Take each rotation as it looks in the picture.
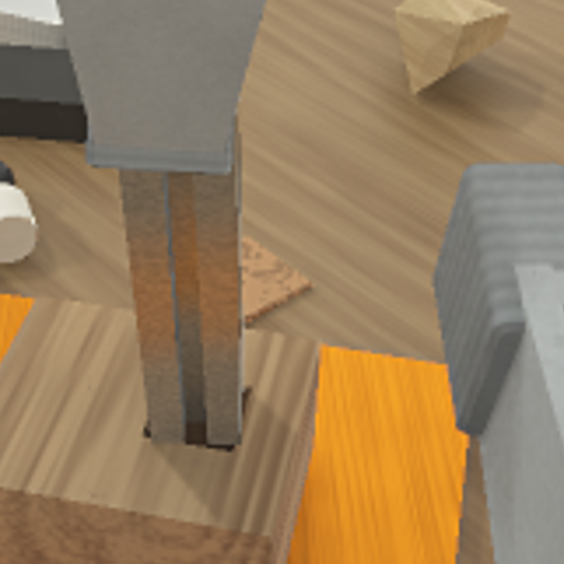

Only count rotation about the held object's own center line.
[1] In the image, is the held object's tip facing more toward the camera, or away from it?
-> Away
